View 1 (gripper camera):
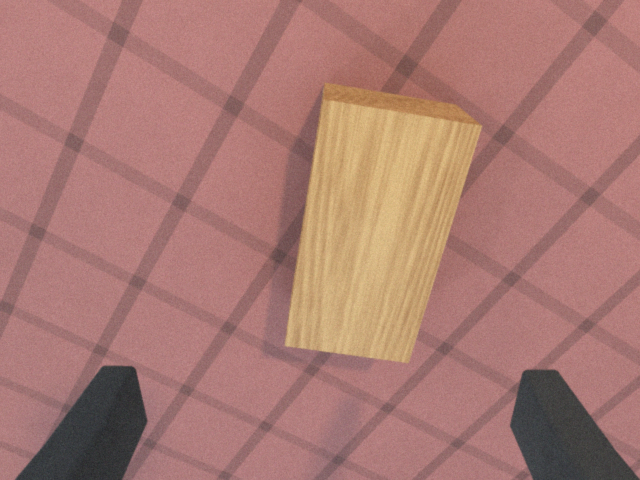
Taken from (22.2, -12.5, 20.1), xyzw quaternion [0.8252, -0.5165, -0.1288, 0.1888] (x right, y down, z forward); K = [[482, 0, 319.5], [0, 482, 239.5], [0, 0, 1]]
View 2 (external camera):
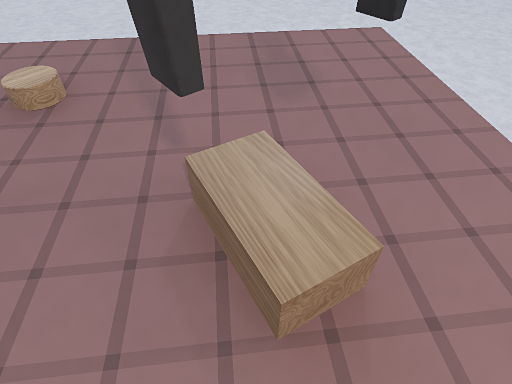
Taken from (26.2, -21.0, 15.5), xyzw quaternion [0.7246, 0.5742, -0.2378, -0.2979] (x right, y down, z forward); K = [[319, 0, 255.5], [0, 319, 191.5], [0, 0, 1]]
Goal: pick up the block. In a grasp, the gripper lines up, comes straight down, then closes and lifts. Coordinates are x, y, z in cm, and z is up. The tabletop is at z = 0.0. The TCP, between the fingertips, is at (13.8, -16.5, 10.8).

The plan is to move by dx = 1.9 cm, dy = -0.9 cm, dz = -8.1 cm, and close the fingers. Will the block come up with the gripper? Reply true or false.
true

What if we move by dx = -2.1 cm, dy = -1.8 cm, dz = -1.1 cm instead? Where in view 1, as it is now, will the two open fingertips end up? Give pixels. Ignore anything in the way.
(193, 434) and (512, 437)

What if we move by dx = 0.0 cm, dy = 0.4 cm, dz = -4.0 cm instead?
(173, 304) and (464, 306)
